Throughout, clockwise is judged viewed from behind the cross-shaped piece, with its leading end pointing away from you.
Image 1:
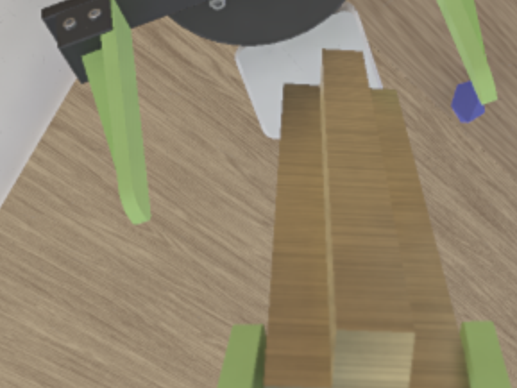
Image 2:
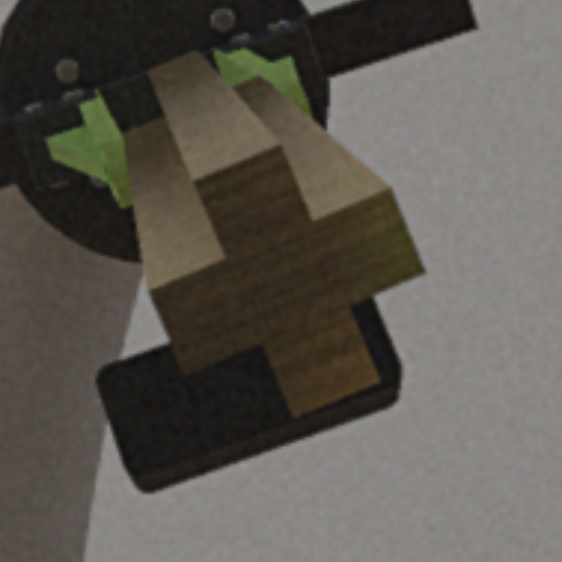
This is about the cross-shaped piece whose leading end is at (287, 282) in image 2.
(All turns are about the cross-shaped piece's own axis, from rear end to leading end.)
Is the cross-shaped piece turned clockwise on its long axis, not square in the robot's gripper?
yes
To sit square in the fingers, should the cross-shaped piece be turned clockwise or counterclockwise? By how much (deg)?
5 degrees counterclockwise
